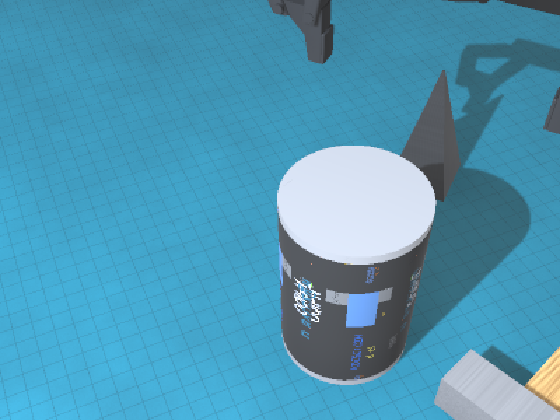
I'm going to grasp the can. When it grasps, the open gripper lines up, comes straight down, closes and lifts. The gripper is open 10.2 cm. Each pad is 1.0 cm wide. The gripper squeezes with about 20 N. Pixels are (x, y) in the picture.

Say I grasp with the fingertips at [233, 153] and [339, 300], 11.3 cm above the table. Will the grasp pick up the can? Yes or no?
No
